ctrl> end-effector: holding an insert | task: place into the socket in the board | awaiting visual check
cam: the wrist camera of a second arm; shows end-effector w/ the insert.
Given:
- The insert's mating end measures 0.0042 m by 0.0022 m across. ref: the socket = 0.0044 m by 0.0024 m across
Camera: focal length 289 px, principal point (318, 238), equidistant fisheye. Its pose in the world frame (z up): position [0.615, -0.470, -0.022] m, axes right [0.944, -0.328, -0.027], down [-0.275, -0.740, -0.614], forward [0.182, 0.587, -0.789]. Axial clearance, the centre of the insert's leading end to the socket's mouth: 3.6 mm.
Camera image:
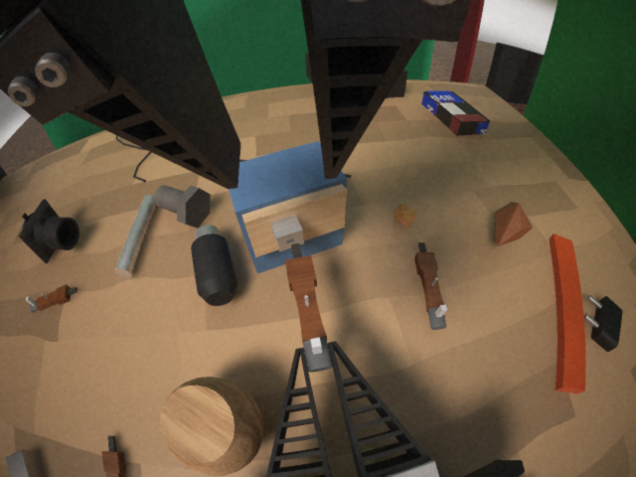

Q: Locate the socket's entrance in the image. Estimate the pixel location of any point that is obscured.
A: (291, 241)
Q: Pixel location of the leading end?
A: (295, 245)
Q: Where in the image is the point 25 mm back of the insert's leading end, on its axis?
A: (304, 290)
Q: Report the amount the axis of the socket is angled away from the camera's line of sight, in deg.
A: 53.0
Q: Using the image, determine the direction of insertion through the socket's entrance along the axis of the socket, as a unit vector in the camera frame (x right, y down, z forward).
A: [-0.38, -0.72, 0.58]
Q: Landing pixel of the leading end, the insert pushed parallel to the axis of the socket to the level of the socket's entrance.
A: (292, 239)
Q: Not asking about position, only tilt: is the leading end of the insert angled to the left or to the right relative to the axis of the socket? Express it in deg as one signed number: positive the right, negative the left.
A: 10.8
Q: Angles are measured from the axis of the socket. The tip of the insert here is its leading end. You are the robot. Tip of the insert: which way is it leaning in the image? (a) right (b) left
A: a
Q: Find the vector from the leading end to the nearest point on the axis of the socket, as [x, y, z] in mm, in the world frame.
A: [-1.0, -0.1, -0.6]
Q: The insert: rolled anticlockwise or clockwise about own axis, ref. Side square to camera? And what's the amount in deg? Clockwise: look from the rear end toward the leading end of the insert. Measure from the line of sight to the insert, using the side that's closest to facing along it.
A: Unclear from this view: probably between 40.0 degrees clockwise and 5.0 degrees anticlockwise. A closer look or another angle would help.
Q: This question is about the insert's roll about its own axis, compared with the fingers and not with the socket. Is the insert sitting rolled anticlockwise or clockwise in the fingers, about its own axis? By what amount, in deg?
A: Unclear from this view: probably between 11.0 degrees clockwise and 35.0 degrees anticlockwise. A closer look or another angle would help.
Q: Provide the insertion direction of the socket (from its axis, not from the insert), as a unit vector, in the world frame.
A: [-0.06, 1.00, 0.00]
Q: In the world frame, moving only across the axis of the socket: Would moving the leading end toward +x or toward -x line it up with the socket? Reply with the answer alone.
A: -x
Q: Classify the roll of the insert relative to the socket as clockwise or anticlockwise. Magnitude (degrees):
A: Can't tell exactly from this view: somewhere between 37.0 degrees clockwise and 9.0 degrees anticlockwise. I'd look again from closer, or from another side.
